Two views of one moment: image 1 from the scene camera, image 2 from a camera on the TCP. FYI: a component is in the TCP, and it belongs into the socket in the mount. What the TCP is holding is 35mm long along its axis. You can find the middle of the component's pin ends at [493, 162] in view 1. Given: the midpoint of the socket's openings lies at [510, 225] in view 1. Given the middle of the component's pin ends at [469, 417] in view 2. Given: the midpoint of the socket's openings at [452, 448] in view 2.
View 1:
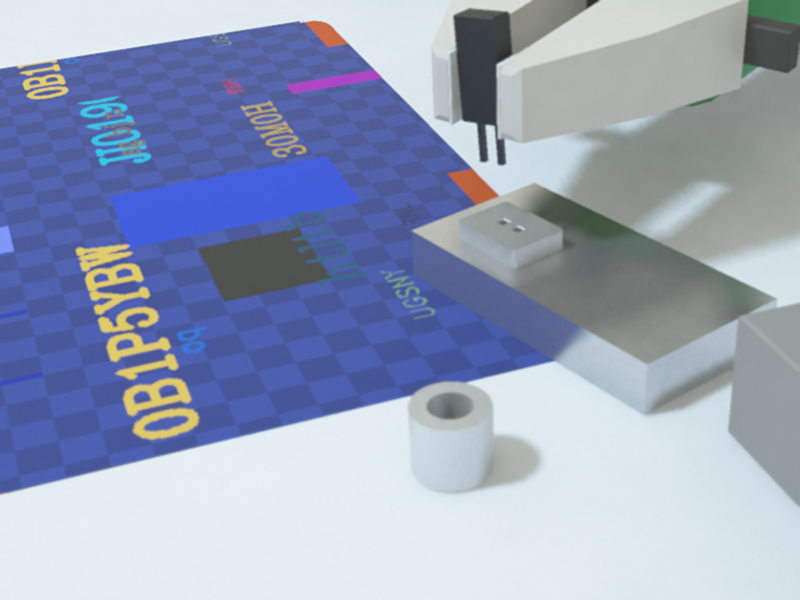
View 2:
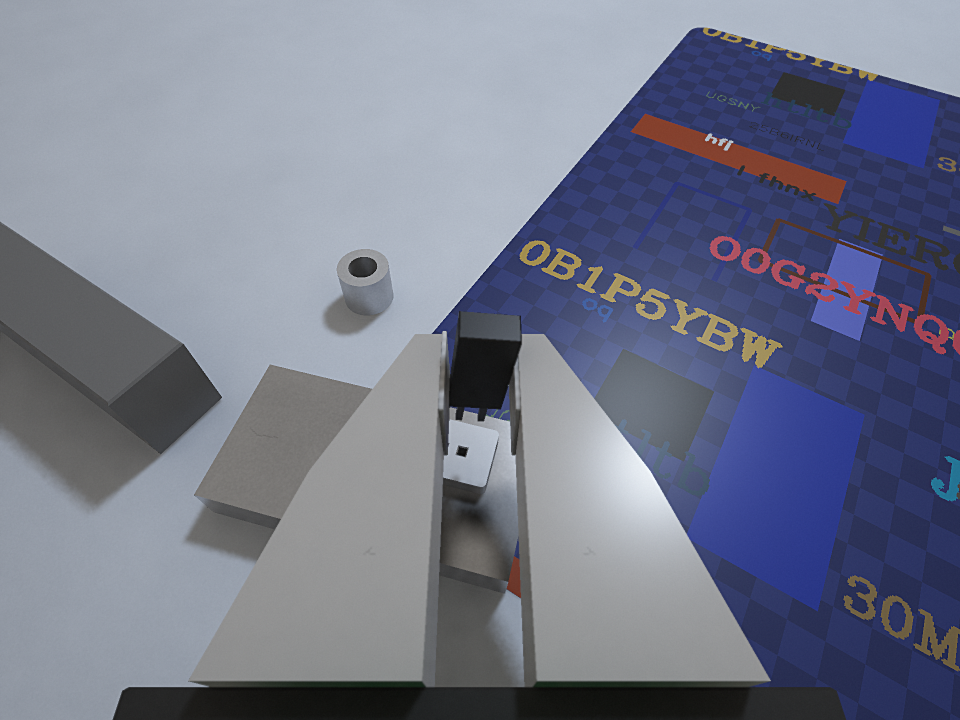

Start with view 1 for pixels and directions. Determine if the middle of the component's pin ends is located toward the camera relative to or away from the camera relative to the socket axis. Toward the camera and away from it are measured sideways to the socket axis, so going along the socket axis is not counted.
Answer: Away
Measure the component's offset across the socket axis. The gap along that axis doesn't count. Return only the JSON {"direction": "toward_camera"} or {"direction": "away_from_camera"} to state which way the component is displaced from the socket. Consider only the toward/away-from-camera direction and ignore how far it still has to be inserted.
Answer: {"direction": "away_from_camera"}
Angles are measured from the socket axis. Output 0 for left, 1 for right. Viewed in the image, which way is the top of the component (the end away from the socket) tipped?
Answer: 0
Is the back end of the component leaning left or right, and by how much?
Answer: Left, 4°
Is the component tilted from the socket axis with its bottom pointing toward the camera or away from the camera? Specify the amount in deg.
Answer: Toward, 4 degrees
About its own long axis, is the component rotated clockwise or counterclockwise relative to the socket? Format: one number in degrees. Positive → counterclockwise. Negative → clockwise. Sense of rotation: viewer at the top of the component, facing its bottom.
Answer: +15
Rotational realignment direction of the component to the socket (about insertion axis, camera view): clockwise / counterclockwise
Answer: clockwise
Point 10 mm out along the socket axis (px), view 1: [509, 187]
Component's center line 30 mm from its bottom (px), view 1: [482, 36]
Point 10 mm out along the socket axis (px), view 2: [451, 430]
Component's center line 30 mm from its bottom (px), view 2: [486, 343]
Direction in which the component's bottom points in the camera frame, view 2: [-0.12, 0.54, 0.83]
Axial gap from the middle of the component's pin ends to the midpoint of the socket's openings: 15.4 mm
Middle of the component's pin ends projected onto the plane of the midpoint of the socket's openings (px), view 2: [469, 446]
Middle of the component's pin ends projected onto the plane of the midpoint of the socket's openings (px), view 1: [493, 221]
